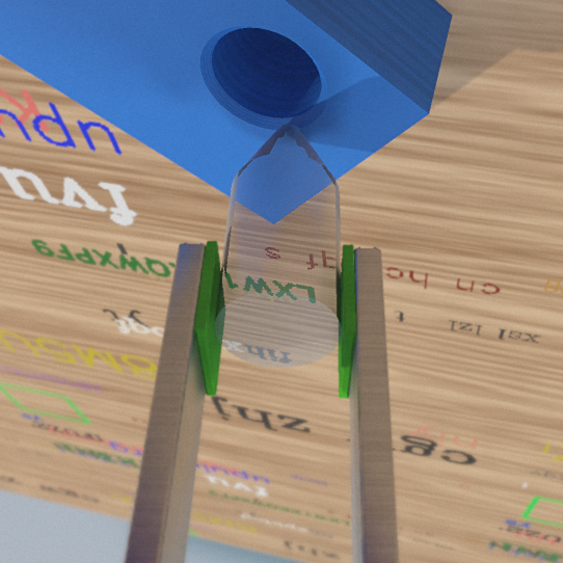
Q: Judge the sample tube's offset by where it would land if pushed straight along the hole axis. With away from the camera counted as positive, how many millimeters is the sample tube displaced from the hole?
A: 10.0 mm
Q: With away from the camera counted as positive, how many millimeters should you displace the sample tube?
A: -10.0 mm
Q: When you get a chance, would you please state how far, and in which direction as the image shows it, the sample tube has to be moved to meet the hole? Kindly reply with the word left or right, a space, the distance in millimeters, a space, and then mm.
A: left 8.0 mm
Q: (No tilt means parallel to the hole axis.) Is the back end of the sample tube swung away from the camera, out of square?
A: No
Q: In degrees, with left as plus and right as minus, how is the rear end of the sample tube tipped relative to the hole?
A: -10°
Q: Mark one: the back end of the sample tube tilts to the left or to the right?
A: right
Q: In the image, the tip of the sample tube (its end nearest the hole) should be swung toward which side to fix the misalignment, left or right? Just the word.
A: right
